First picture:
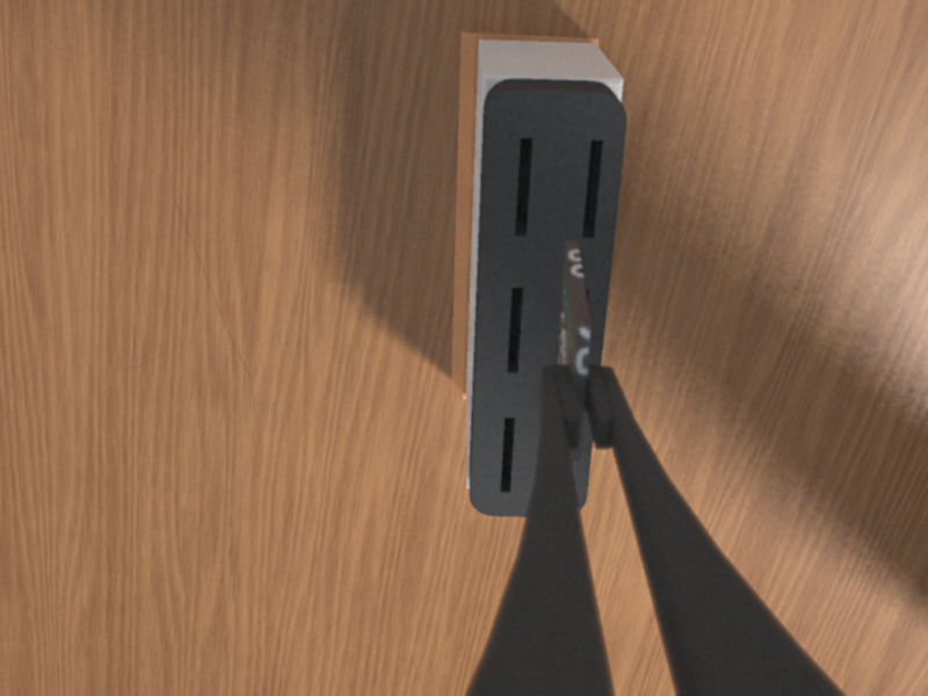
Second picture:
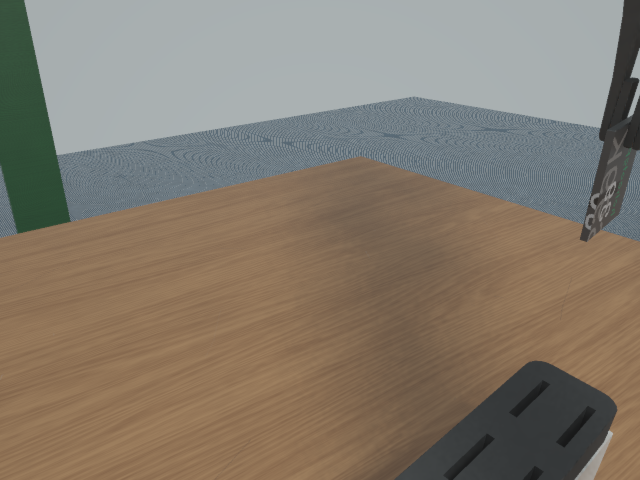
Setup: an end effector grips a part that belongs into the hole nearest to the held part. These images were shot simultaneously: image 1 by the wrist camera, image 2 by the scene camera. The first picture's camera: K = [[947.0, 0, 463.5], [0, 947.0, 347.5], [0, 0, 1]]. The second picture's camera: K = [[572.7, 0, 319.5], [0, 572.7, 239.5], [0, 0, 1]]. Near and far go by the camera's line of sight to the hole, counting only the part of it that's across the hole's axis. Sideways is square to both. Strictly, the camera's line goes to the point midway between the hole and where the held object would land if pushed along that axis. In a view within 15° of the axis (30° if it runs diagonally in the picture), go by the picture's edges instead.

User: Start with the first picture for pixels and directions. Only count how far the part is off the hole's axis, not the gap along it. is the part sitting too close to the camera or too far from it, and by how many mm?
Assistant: too far from the camera, 1.0 mm

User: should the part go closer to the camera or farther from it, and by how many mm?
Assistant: closer to the camera, 1.0 mm

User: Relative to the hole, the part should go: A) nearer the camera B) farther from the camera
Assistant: A

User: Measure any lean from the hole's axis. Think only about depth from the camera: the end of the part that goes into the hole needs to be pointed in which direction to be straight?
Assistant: Away from the camera

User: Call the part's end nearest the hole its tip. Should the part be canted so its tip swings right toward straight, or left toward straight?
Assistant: Left

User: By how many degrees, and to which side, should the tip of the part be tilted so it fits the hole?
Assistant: 3° to the left

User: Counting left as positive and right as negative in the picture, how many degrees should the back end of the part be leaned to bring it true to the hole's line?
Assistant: -3°

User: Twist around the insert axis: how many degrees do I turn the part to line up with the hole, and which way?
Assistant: 2°, clockwise

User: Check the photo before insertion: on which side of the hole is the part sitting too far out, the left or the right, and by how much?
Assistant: The right, 3.8 mm

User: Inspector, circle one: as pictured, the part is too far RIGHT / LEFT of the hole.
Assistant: Right
